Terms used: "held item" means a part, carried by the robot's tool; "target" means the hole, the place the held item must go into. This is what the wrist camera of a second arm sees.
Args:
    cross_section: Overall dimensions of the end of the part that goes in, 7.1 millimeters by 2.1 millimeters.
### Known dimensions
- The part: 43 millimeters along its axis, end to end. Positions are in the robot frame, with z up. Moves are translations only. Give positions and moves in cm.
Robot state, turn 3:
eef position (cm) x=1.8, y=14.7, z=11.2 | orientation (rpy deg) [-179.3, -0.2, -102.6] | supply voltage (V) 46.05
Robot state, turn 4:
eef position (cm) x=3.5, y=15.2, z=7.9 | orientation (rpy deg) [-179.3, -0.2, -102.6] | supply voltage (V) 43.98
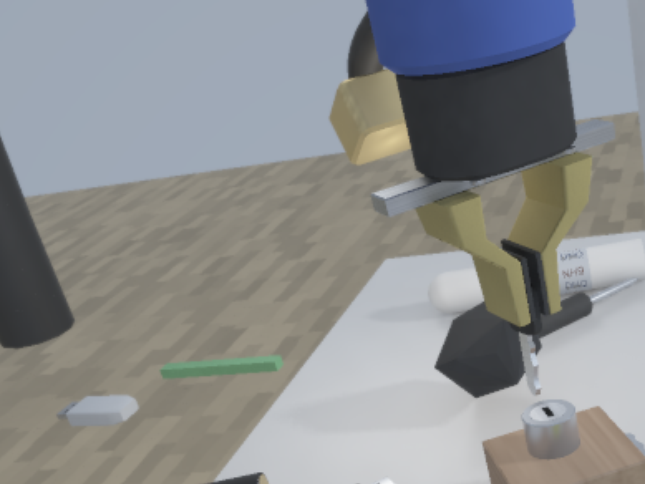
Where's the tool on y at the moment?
15.2 cm
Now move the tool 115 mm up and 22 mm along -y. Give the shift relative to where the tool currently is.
x=0.0, y=-2.2, z=11.5
